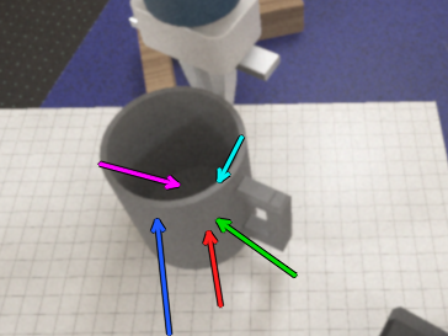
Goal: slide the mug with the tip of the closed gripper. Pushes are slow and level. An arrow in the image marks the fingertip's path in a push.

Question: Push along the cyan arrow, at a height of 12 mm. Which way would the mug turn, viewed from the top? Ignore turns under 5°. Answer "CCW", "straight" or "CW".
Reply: straight

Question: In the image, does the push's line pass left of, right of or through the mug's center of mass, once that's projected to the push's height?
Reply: Through it

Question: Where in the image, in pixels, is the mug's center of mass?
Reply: (198, 191)

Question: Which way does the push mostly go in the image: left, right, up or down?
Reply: down

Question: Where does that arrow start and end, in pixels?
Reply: From (241, 137) to (219, 180)
